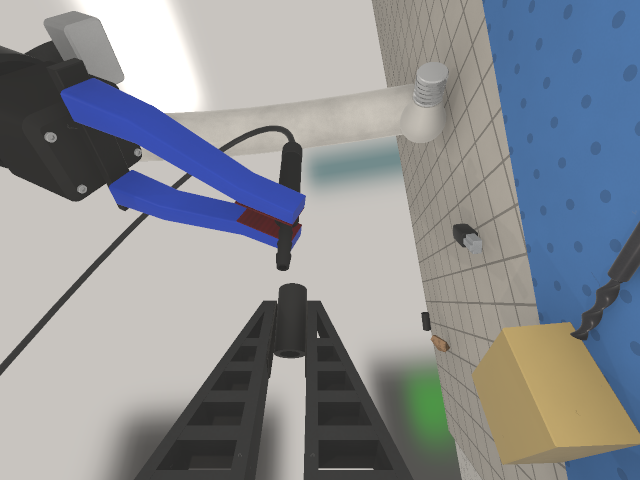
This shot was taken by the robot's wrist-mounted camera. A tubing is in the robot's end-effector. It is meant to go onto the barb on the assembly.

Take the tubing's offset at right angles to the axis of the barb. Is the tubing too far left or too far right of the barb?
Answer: right
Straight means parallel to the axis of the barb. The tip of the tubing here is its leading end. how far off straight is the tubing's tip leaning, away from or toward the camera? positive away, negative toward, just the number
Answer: -3.8°
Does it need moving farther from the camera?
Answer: Yes.
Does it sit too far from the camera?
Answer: No.
